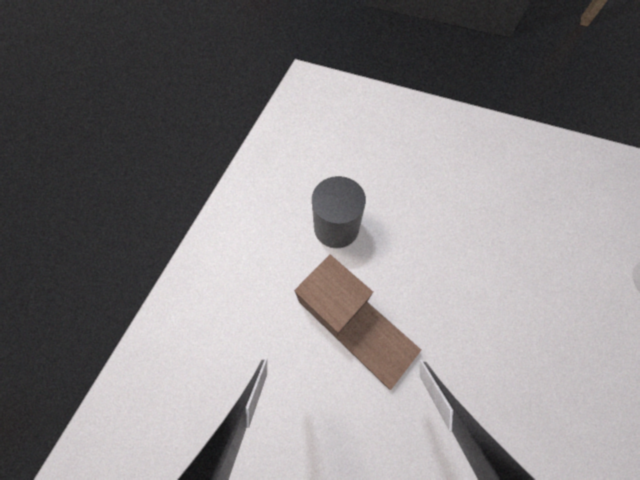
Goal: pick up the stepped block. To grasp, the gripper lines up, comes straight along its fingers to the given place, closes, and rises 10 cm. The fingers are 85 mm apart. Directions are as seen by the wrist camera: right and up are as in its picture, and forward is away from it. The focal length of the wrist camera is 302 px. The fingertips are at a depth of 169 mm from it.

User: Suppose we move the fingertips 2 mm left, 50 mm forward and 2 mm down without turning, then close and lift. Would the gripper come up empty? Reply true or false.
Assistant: true
